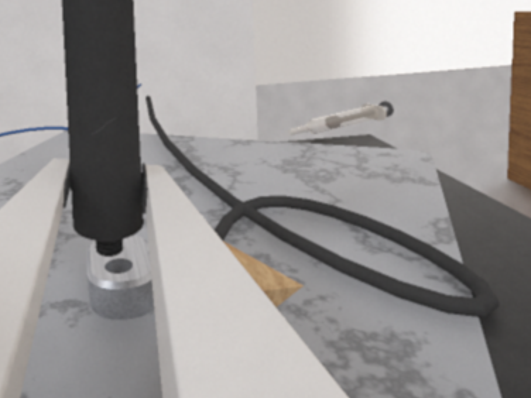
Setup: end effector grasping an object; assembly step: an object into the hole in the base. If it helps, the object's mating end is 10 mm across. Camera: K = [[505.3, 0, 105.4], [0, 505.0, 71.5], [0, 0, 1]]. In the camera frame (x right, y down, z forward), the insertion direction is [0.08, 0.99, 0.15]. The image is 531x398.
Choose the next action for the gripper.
Tilt the object's tail end 2 deg left and 2 deg farther from the camera, pivoting on its leading end. Shift the object 3 mm right and 16 mm farther from the camera. Then guide it straight in.
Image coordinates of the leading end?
[109, 249]
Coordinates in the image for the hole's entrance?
[118, 265]
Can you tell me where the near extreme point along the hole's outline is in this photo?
[119, 273]
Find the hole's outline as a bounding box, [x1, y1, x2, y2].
[104, 258, 133, 273]
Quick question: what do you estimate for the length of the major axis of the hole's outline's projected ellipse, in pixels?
29 px
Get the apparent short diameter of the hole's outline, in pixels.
15 px
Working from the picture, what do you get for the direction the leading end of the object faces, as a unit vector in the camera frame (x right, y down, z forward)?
[0.04, 0.98, 0.19]
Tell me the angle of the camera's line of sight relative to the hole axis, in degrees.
60 deg
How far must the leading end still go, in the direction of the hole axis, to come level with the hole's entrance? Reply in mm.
15 mm
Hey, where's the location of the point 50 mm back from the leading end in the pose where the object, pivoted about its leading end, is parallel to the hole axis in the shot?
[97, 111]
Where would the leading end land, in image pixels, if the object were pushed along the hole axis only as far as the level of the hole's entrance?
[113, 290]
